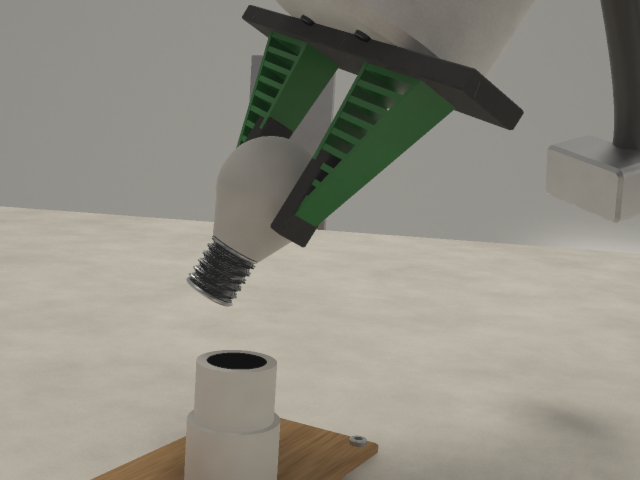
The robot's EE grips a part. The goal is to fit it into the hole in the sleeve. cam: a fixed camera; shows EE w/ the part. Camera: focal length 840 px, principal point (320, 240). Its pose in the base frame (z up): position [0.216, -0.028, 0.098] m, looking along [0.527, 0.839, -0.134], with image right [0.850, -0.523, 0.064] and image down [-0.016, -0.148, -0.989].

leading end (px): (208, 293)
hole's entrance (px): (236, 360)
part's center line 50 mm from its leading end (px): (292, 156)
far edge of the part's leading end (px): (208, 288)
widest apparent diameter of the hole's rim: 60 px
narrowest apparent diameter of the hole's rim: 17 px
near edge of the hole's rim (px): (237, 369)
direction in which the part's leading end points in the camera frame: [-0.53, 0.85, 0.05]
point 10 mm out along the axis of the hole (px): (238, 328)
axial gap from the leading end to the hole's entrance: 17.6 mm
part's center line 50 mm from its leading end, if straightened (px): (215, 132)
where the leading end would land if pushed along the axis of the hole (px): (205, 348)
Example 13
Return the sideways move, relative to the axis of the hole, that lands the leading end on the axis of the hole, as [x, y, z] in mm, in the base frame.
[3.3, -15.7, 0.0]
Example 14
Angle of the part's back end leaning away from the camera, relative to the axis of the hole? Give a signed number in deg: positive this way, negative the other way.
1
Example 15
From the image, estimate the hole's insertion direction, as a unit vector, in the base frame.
[0.00, 0.00, -1.00]
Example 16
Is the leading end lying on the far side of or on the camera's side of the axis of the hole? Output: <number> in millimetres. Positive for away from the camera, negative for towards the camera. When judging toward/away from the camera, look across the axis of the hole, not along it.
12.7
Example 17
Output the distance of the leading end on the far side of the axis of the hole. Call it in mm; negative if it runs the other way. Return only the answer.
12.7
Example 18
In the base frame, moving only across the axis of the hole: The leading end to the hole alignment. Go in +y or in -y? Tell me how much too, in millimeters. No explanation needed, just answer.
-y, 15.7 mm
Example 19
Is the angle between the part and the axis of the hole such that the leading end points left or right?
left
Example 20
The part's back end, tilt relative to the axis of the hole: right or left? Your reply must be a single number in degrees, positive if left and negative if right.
-28
